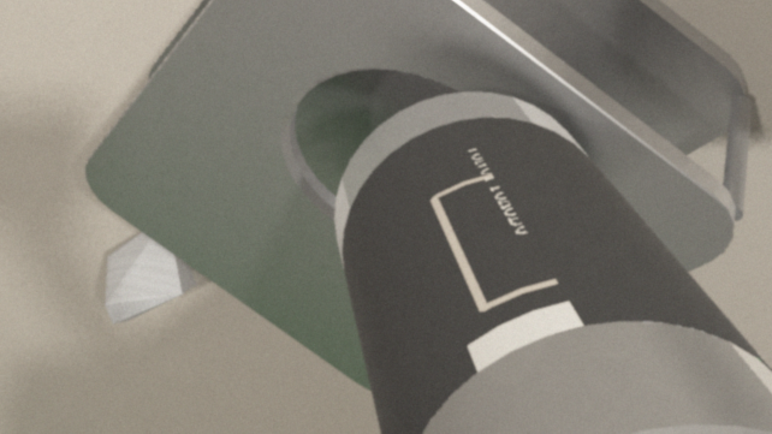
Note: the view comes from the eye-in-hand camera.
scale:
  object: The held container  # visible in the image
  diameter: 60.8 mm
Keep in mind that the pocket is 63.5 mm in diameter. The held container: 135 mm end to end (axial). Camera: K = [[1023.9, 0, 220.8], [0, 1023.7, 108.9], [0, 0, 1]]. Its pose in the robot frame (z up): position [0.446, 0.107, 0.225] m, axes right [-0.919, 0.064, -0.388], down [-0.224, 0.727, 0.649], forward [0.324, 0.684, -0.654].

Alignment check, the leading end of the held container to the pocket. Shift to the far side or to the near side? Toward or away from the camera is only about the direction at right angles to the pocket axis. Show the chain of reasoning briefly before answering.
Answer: Leading end at (460, 208), pocket at (400, 167)
Gap along the axis ≈ 18.1 mm
Pushed straight in, it lands at (477, 157)
Its miss has a component of 36.3 px to the near side
Scale that way ≈ 2.67 px/mm
Offset = 36.3 / 2.67 = 13.6 mm
Answer: Far side
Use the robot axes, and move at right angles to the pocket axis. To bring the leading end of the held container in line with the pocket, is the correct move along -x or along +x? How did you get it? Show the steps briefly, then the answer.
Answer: Move right ≈ -17.4 mm, along [-0.99, 0.16, 0.00]
Move to the far side ≈ 13.6 mm, along [0.16, 0.99, 0.00]
x: -17.4 × -0.99 + 13.6 × 0.16 = 19.4 mm
Answer: +x
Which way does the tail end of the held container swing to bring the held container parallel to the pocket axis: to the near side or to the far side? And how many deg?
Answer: 28° to the far side
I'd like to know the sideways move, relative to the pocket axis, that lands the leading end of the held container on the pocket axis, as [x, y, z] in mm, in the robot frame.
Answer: [19.3, 10.7, 0.0]
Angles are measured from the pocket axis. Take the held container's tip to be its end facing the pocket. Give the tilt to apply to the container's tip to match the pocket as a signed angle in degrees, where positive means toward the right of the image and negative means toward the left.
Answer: +18°
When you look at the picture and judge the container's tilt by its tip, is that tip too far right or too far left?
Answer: The tip is too far left.
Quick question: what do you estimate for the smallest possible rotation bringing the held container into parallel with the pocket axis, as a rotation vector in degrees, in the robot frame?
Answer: [-24, 23, 0]
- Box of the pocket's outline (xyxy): [287, 74, 522, 250]
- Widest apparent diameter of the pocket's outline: 244 px
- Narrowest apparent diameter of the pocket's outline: 162 px
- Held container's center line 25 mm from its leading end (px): (486, 259)
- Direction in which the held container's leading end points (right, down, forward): [0.00, -0.35, 0.94]
